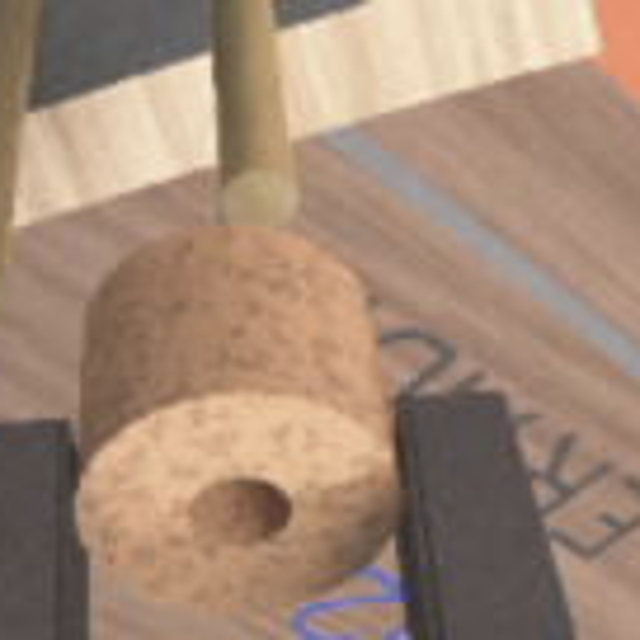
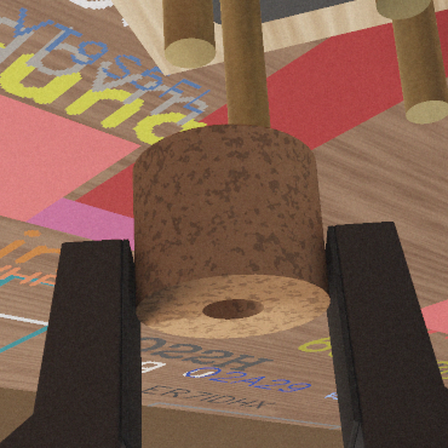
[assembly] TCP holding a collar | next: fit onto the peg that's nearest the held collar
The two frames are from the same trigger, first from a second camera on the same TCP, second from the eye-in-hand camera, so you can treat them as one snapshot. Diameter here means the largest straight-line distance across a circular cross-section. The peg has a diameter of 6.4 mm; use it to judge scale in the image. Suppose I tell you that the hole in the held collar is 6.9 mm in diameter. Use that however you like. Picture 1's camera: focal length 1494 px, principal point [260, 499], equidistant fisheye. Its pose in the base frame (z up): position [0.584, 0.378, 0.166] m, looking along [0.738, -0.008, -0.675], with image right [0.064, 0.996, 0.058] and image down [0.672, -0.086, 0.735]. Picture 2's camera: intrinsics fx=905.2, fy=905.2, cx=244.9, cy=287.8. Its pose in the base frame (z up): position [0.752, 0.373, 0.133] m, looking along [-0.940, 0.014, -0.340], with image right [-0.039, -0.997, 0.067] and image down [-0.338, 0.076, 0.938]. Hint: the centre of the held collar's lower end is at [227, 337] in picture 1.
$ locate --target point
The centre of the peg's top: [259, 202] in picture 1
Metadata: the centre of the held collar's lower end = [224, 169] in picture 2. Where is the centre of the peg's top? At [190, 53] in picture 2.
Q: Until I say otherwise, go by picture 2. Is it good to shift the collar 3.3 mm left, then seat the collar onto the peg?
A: Yes. It's already straight, so go ahead.
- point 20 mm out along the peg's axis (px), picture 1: [275, 365]
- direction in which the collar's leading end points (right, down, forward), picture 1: [-0.06, -0.74, 0.67]
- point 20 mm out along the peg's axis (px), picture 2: [198, 199]
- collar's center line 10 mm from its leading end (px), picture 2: [229, 248]
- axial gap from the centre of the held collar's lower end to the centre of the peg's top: 16.4 mm
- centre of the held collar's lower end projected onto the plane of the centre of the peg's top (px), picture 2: [216, 51]
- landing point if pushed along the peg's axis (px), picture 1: [219, 206]
